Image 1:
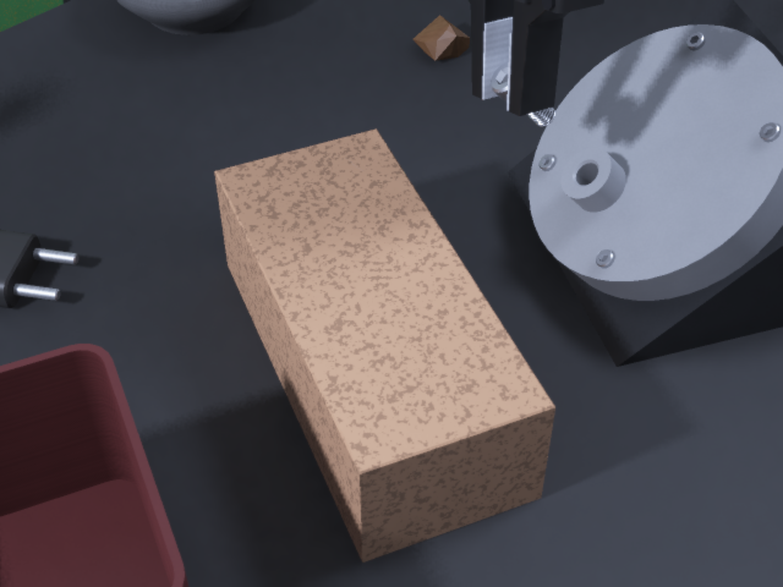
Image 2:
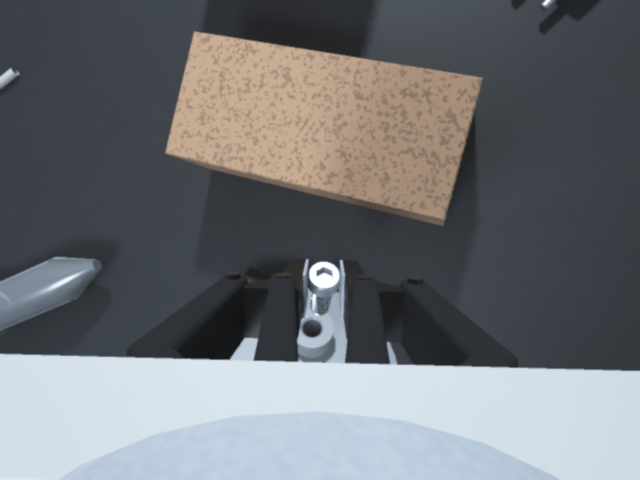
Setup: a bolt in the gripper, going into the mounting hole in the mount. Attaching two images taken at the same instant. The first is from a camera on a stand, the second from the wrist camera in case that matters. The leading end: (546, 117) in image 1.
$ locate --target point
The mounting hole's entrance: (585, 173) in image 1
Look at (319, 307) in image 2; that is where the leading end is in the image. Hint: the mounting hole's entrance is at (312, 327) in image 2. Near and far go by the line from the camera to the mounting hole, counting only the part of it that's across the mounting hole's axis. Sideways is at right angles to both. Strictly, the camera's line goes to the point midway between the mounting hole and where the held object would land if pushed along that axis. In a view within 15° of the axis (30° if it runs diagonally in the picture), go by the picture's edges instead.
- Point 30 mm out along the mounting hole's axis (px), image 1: (542, 132)
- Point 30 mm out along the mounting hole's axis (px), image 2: (312, 294)
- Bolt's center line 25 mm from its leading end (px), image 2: (324, 276)
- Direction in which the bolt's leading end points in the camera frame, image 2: [-0.07, 0.58, 0.81]
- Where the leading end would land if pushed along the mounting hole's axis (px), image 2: (318, 338)
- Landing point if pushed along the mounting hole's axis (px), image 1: (588, 157)
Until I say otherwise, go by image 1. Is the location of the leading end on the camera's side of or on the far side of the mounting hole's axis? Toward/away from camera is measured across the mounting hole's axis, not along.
Far side
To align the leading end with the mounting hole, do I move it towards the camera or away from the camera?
Towards
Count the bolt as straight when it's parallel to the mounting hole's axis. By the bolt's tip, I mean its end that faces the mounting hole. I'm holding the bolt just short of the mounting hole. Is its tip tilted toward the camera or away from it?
Toward the camera.
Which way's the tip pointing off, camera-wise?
Toward the camera.
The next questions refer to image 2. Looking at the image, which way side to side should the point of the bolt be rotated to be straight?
Right
